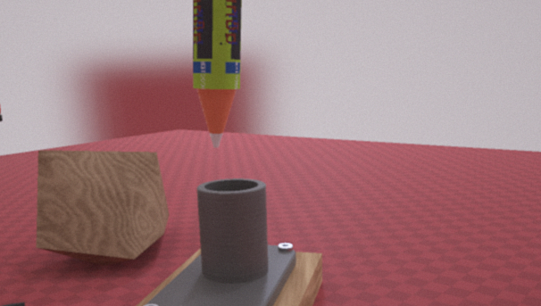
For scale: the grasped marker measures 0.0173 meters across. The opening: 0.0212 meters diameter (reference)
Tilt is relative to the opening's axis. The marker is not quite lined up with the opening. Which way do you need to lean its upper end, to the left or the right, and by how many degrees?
To the left, 4°

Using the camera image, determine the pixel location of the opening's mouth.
(231, 185)

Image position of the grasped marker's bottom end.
(216, 147)

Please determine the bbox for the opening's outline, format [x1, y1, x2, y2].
[204, 179, 258, 191]

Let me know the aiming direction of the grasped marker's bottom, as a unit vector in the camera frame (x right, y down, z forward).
[-0.02, 0.96, 0.27]

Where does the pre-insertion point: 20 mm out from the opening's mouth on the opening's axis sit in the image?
(228, 133)

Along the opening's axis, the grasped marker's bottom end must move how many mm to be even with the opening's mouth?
15.1 mm

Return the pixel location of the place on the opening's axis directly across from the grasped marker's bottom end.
(229, 146)

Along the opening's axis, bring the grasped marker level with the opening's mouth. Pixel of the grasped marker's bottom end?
(218, 186)
